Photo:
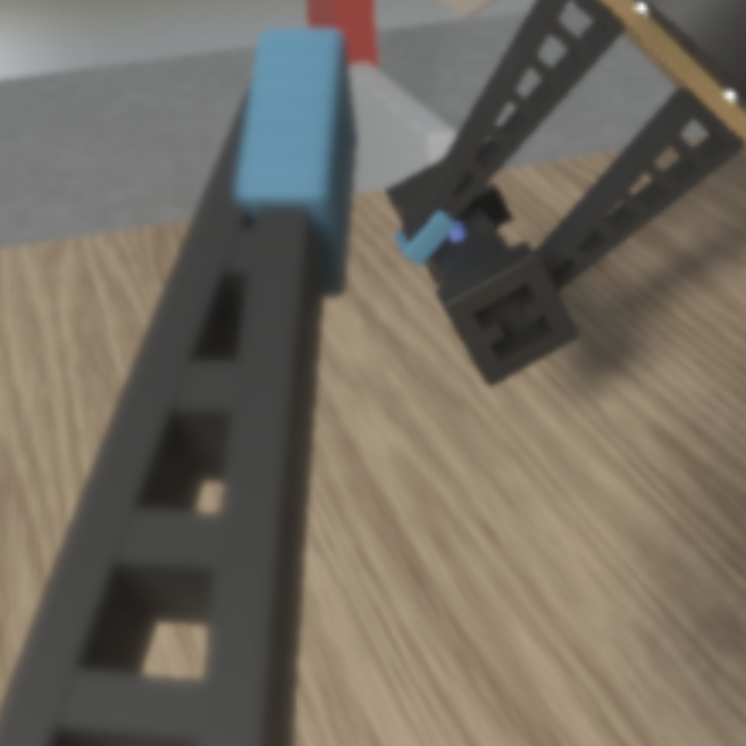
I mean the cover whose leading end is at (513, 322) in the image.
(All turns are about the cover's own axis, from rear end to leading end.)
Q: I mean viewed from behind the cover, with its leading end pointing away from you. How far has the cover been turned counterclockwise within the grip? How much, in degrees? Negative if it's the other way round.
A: 21
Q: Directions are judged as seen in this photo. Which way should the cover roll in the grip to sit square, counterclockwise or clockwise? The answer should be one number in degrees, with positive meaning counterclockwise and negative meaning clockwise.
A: 21
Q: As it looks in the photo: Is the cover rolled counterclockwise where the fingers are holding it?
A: No
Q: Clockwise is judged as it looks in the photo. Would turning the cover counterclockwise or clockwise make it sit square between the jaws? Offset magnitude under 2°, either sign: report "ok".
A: Counterclockwise
